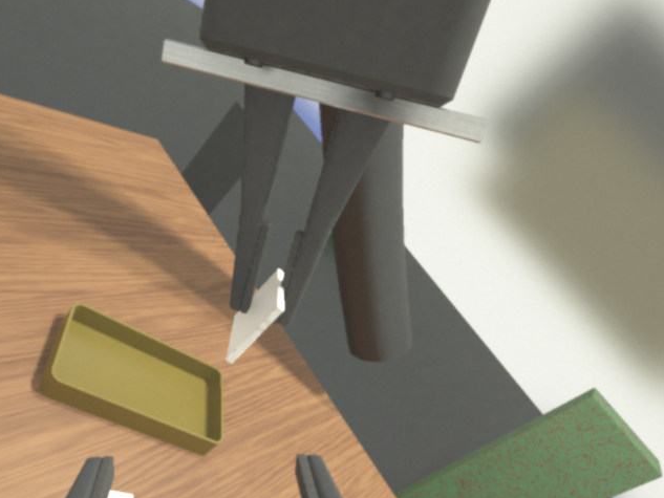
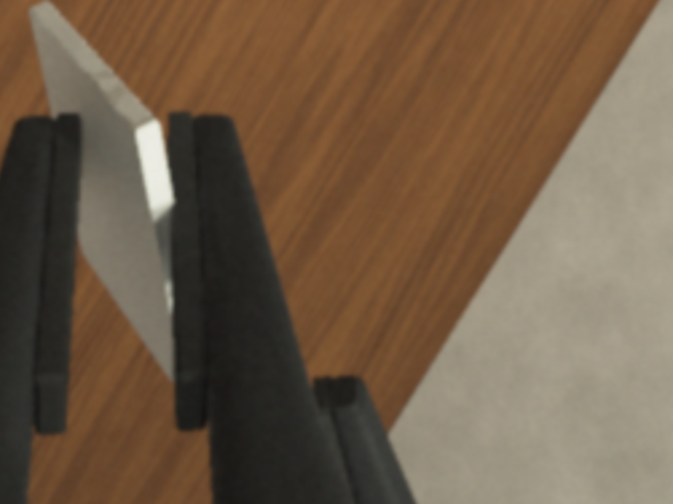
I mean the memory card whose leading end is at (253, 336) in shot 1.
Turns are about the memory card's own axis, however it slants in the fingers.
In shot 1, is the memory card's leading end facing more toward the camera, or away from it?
Toward

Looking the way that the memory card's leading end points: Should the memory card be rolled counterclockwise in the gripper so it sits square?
No

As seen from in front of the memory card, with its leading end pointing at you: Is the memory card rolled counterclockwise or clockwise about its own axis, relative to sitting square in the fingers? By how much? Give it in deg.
27 degrees clockwise
